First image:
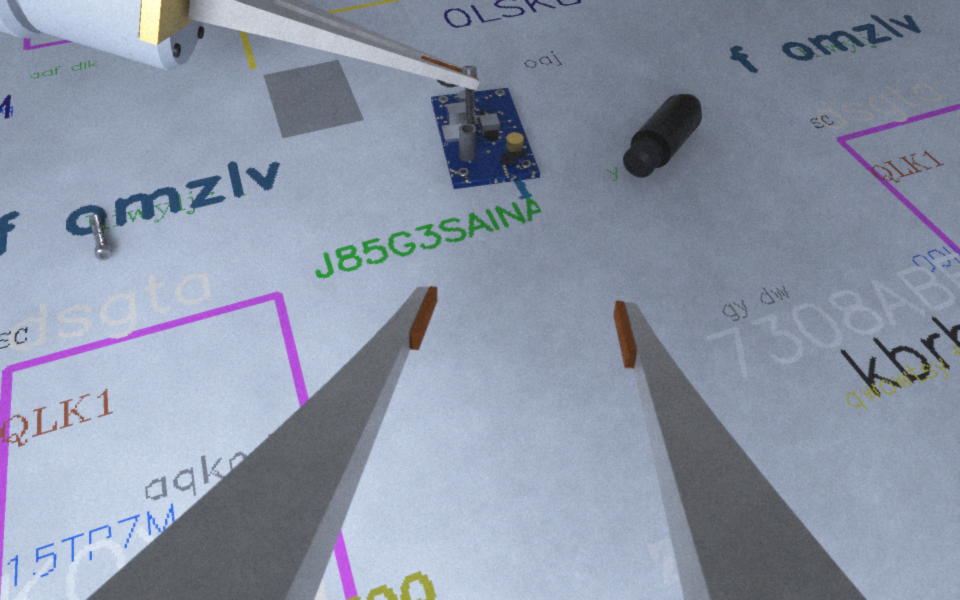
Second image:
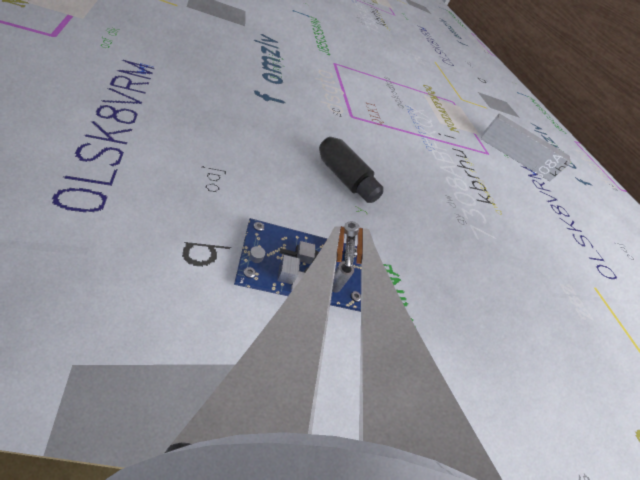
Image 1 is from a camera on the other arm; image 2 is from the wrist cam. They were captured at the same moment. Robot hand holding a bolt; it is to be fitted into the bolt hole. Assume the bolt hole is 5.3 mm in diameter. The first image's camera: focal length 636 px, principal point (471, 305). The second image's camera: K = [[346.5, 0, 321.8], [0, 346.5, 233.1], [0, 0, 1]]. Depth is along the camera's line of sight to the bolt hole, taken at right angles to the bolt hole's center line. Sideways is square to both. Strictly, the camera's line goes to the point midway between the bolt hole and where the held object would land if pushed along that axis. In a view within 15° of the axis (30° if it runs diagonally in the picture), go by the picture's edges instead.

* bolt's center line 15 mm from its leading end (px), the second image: (350, 240)
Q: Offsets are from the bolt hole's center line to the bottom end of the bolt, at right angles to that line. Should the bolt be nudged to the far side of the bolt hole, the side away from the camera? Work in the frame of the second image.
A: No
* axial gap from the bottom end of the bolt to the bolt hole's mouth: 0.25 cm
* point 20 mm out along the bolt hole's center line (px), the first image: (467, 89)
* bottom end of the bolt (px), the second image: (348, 263)
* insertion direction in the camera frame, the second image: [-0.35, 0.62, 0.70]
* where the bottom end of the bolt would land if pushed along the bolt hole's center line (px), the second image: (346, 266)
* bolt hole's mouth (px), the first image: (467, 128)
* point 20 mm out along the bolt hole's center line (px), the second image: (365, 242)
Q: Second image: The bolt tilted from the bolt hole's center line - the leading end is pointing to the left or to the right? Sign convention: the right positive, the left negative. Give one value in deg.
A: +19.4
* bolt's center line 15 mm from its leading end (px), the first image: (469, 88)
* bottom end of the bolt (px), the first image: (470, 123)
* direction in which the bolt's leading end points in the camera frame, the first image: [0.01, 0.83, 0.55]
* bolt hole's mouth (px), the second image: (346, 268)
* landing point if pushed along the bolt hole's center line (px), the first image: (470, 128)
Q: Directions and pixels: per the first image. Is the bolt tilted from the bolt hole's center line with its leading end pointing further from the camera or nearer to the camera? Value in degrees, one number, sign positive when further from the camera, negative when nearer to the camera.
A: -20.8
